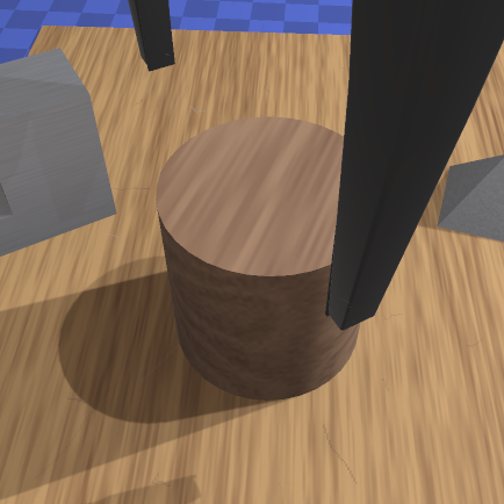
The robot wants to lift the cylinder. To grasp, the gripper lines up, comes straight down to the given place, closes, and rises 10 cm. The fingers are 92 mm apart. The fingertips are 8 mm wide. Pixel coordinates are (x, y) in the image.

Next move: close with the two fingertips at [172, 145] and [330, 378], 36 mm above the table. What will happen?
It's held firmly, and lifts cleanly.
